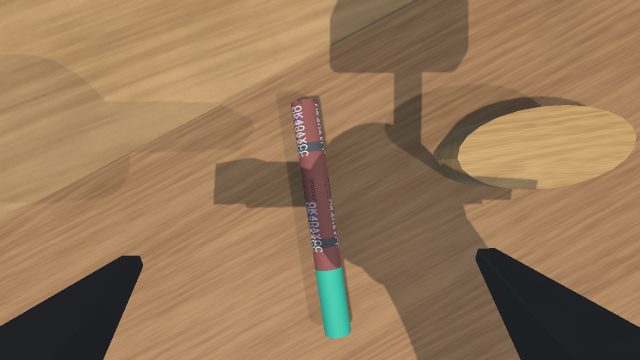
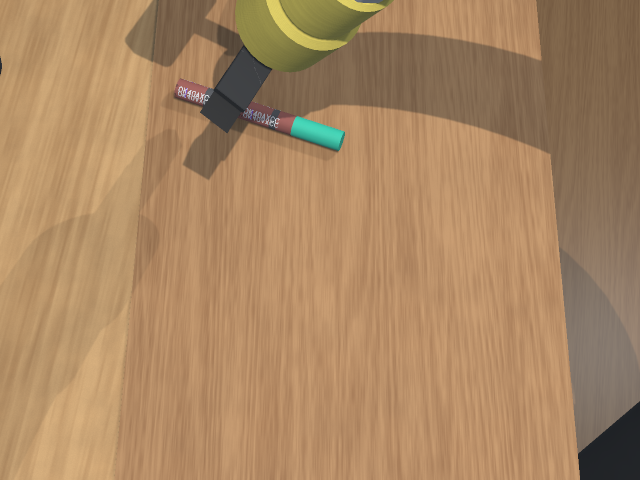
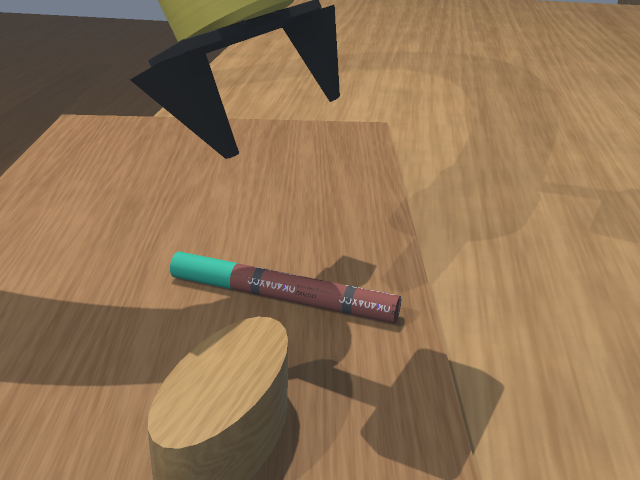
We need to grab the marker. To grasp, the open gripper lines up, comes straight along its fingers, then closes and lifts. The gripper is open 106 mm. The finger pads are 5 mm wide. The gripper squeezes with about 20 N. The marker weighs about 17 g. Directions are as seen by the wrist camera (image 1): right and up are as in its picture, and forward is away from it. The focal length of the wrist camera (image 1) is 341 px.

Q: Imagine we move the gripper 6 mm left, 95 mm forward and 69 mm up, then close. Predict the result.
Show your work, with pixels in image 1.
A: Open fingertips: (215, 106) and (393, 104)
Their height above the table: 8 mm
Way in: clear.
The fingers overlap it by 10 mm from their tips.
Width at the pads: 16 mm
Once gripped, the pads press on it about 5° from head-on.
Weight: about 17 g
Center of mass: (321, 218)
The pads can hold that.
Answer: It's held firmly, and lifts cleanly.

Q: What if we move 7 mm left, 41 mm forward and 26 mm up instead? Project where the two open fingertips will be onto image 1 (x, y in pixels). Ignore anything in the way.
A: (176, 176) and (418, 173)
